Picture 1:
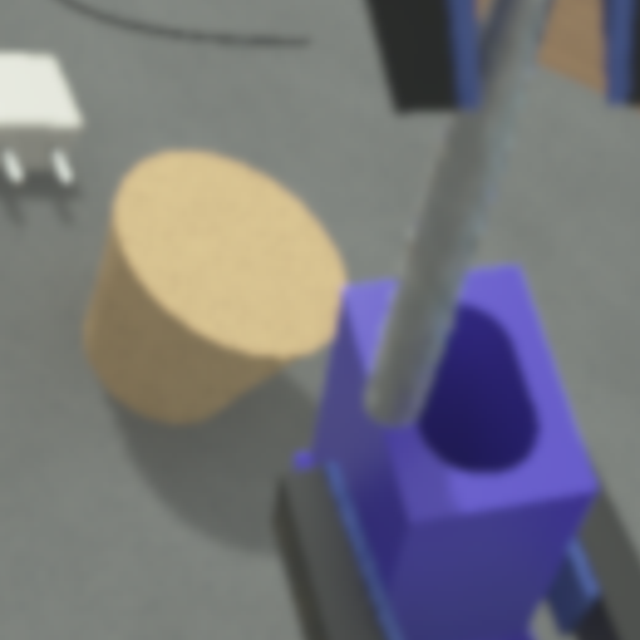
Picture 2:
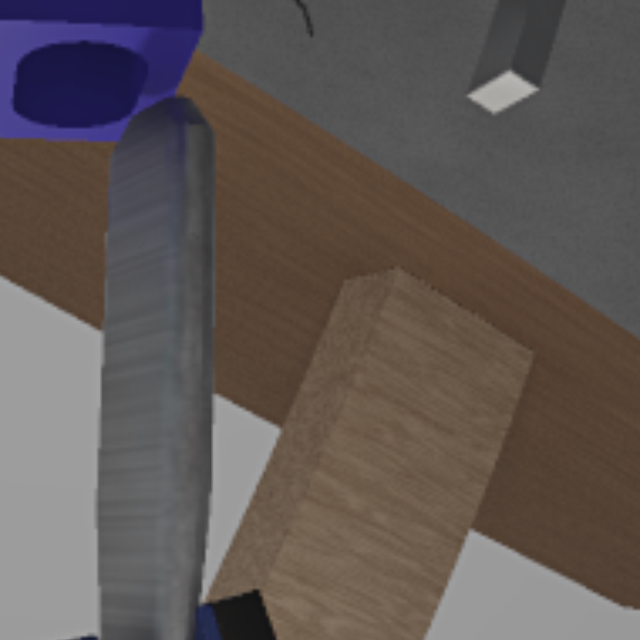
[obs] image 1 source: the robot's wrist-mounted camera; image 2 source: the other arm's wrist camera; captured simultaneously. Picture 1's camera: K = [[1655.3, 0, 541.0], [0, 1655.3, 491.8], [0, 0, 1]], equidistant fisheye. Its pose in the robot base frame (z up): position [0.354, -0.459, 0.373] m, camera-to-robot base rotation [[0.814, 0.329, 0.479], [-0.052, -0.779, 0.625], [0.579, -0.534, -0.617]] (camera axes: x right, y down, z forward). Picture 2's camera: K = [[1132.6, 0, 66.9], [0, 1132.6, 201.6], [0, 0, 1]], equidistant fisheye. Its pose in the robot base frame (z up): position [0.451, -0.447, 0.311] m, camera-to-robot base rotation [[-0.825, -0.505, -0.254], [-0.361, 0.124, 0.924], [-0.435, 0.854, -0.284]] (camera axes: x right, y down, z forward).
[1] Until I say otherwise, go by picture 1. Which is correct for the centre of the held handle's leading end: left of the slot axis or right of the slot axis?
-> Left

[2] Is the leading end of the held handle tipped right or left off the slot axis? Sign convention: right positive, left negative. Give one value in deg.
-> -2

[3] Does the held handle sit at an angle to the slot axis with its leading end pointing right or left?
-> Left

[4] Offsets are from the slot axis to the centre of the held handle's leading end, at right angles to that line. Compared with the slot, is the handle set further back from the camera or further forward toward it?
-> Further forward

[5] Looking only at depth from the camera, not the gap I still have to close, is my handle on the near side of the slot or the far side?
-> It's on the near side.

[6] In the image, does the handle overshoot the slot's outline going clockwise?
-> Yes.

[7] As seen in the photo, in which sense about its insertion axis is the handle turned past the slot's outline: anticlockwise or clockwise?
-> clockwise
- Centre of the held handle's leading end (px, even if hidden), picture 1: x=393, y=389
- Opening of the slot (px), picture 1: x=467, y=385
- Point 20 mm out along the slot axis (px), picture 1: x=504, y=272
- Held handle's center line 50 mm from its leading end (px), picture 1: x=507, y=45
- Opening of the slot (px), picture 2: x=78, y=88
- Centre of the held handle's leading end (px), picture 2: x=161, y=110
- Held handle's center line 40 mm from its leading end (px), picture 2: x=151, y=512
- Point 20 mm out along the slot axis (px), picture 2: x=77, y=279
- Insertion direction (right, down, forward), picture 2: [0.01, -0.95, 0.31]
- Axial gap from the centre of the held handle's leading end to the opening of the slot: 0.0023 m
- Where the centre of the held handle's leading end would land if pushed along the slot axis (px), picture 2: x=161, y=90
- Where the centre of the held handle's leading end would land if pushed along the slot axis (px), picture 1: x=390, y=401

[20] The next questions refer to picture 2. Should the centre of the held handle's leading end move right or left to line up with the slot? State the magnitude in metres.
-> Left, 0.0085 m

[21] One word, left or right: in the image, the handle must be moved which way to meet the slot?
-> left
